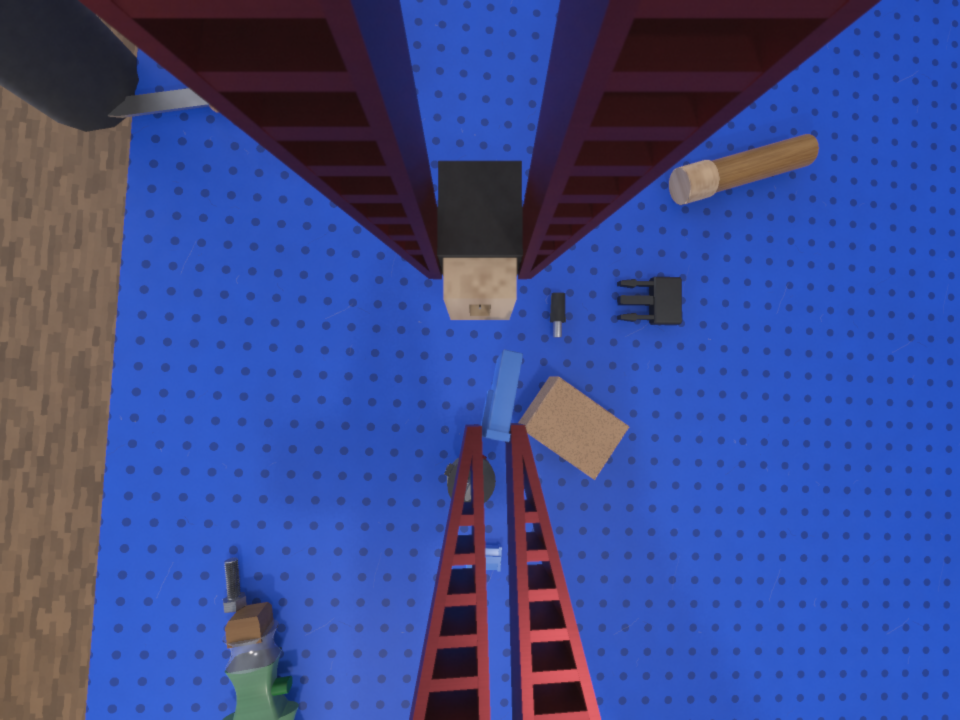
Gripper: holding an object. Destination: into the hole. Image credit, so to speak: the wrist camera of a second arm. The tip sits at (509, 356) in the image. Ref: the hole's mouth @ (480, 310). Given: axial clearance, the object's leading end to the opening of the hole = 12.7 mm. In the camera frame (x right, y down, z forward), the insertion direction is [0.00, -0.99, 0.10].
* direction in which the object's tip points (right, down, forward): [0.19, -0.96, 0.19]

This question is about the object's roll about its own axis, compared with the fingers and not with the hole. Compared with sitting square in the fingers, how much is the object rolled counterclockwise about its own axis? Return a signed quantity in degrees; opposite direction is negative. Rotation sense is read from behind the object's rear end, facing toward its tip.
-1
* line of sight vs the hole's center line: 78°

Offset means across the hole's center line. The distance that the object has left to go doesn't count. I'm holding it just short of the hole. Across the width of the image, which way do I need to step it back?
To the left.

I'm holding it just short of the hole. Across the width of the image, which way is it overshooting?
To the right.
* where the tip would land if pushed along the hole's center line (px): (509, 311)
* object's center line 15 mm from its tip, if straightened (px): (509, 409)

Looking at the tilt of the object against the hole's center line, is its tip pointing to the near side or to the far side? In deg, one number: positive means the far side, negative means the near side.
5

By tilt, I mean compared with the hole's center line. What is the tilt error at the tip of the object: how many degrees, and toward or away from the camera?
5° away from the camera

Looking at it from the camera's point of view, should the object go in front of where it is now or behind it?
front

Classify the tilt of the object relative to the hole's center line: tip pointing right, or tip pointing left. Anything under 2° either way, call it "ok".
right

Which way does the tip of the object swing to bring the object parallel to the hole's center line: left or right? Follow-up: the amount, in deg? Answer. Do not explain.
11° left

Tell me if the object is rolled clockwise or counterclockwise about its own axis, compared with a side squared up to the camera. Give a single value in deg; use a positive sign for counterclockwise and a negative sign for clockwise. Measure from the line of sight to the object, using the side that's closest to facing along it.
-6
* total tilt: 12°
